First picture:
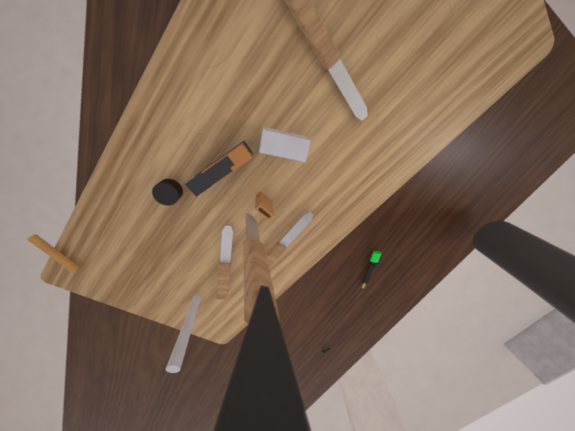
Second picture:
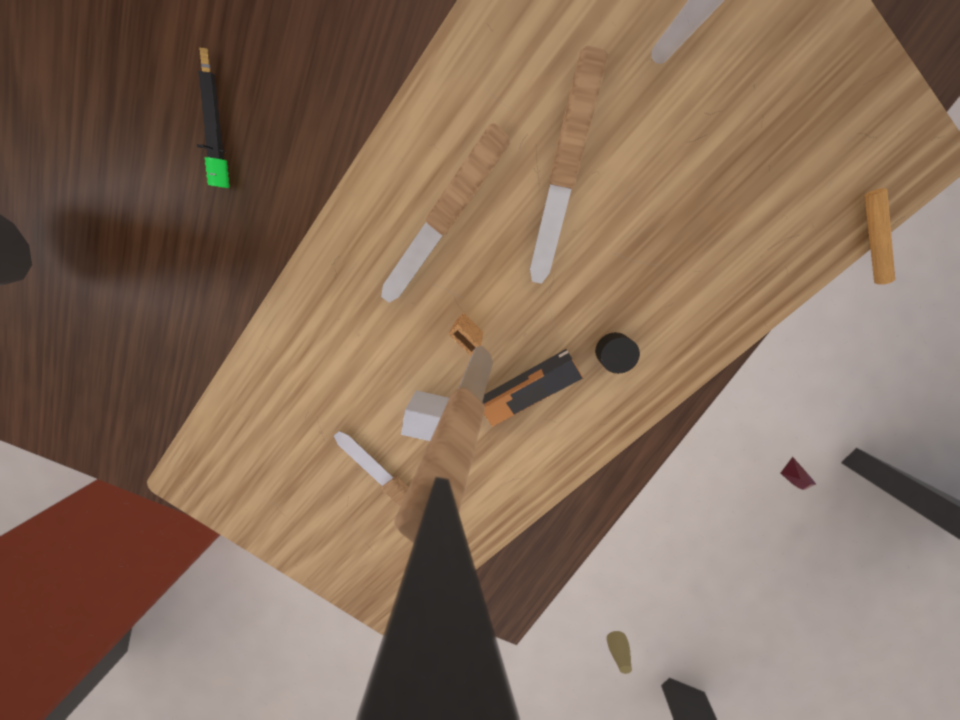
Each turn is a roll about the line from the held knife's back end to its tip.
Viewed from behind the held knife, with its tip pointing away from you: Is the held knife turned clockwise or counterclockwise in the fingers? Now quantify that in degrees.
Clockwise, 29.3 deg
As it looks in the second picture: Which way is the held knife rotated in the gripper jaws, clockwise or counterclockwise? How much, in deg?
Clockwise, 29.3 deg
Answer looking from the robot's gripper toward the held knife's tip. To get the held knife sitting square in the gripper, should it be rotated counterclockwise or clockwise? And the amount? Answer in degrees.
Counterclockwise, 29.3 deg
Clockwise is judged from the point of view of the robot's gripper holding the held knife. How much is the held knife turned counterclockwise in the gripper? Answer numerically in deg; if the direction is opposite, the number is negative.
-29.3
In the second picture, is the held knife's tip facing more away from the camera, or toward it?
Away
